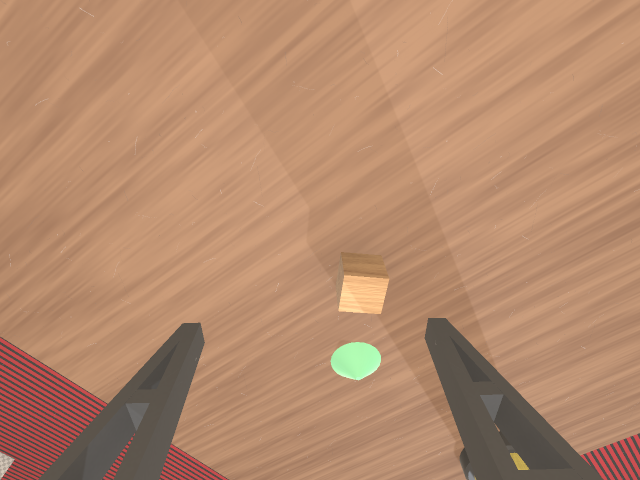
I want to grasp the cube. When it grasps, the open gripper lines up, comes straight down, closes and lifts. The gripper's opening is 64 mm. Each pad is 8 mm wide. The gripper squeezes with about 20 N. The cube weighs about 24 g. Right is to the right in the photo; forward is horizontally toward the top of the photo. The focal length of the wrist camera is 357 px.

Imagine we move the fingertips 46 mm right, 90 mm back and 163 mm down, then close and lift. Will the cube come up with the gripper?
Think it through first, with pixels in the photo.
Open fingertips: (331, 274) and (409, 273)
Their height above the table: 13 mm
Way in: clear.
The fingers overlap it by 21 mm from their tips.
Width at the pads: 34 mm
Once gripped, the pads press on it about 5° from head-on.
Weight: about 24 g
Center of mass: (360, 282), 5 mm horizontally from the middle of where it's gripped
The pads can hold that.
Answer: Yes
